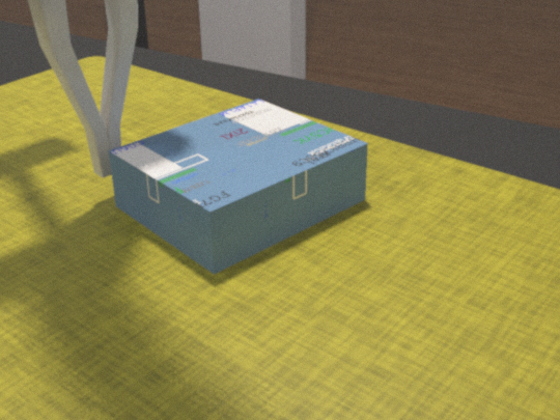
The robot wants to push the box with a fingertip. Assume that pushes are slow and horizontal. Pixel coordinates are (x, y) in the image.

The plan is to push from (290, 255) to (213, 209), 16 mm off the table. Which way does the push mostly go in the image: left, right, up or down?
left

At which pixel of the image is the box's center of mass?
(239, 175)

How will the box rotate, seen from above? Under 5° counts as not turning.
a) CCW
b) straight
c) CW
c
